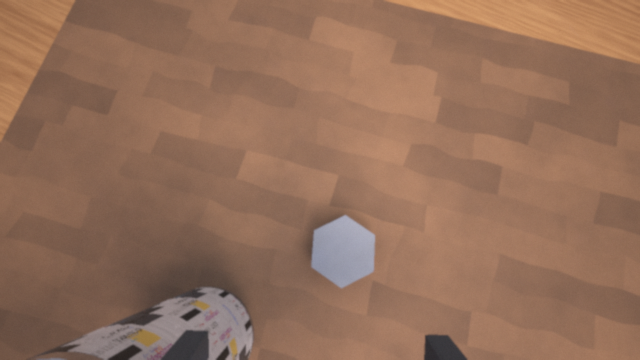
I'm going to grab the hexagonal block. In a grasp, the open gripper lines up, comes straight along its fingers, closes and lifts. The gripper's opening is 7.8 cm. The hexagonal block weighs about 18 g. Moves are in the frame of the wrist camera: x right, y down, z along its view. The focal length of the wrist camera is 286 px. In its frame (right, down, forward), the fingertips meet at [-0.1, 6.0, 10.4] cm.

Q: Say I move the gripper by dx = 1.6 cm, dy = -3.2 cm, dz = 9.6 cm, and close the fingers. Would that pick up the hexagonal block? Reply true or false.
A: false
